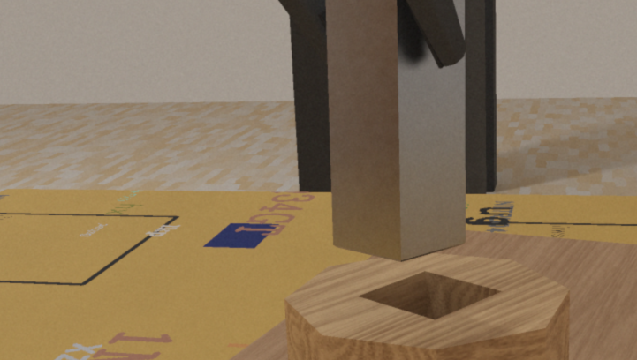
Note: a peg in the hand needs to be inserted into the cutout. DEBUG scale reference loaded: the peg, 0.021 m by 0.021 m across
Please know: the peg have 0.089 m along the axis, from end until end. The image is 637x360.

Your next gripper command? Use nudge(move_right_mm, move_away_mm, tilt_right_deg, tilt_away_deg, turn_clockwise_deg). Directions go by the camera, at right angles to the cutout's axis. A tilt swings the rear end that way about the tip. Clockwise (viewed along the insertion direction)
nudge(6.7, 7.1, -1, -3, -1)
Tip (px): [399, 246]
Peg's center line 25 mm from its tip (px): [397, 136]
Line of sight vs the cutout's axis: 70.2°
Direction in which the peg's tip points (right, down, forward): [0.03, 0.98, 0.20]
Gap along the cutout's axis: 14.1 mm
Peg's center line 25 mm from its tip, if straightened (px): [395, 137]
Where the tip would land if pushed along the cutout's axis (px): [400, 304]
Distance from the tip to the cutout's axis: 9.7 mm
